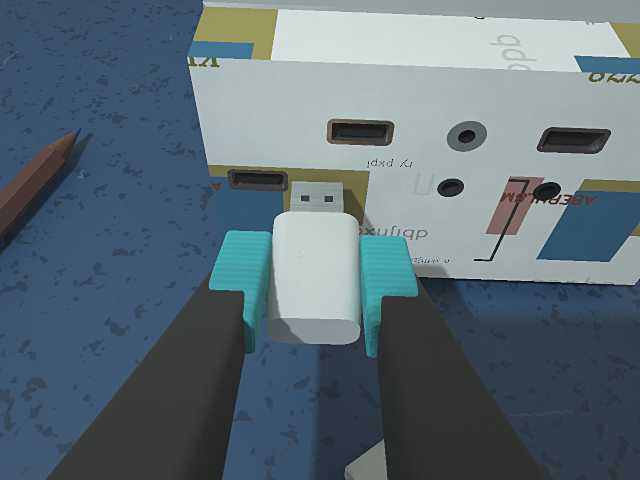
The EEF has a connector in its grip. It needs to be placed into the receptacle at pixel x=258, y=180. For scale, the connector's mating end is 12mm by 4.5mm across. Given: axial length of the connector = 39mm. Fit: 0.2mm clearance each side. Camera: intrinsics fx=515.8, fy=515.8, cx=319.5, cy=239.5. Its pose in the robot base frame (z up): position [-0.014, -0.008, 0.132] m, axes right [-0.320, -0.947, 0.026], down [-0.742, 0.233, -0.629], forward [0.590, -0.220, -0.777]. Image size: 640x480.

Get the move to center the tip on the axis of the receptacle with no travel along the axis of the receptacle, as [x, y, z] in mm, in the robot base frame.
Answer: [5.0, 13.5, -1.0]
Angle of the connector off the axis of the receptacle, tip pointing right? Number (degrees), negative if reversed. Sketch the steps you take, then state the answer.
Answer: Tip at (317, 188)
30 mm back along its center line: (314, 293)
If it were straight, that would be at (312, 295)
The difference has a component of 1.5 px right
At about 4.99 px/mm, that's 1.5 / 4.99 = 0.3 mm
Its rear end leans asin(0.3 / 30) = 1° that way, so its tip points left
Final answer: -1
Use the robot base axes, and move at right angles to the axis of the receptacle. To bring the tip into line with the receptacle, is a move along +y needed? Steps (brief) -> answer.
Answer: Move right ≈ -14.2 mm, along [-0.34, -0.93, -0.09]
Move farther from the camera ≈ 2.3 mm, along [0.03, 0.08, -1.00]
y: -14.2 × -0.93 + 2.3 × 0.08 = 13.4 mm
Final answer: Yes
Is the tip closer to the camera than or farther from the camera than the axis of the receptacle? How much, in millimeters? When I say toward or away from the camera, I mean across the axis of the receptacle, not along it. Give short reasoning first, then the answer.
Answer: Tip at (317, 188), receptacle at (258, 180)
Gap along the axis ≈ 2.8 mm
Pushed straight in, it lands at (317, 179)
Its miss has a component of 6.8 px closer to the camera
Scale that way ≈ 2.97 px/mm
Offset = 6.8 / 2.97 = 2.3 mm
Final answer: 2.3 mm closer
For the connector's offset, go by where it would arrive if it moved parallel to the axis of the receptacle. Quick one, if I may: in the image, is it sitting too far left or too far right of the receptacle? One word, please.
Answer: right
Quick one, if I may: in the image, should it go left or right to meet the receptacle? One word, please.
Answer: left
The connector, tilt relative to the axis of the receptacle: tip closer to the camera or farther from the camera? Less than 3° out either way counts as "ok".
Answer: ok
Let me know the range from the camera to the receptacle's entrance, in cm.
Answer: 12.6 cm
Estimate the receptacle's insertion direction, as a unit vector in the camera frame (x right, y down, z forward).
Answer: [0.03, -0.78, 0.63]
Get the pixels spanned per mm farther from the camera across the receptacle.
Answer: 2.9
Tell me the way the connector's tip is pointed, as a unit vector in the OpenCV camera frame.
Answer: [0.02, -0.77, 0.64]
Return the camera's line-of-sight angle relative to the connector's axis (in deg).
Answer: 44
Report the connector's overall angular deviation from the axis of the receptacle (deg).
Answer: 1
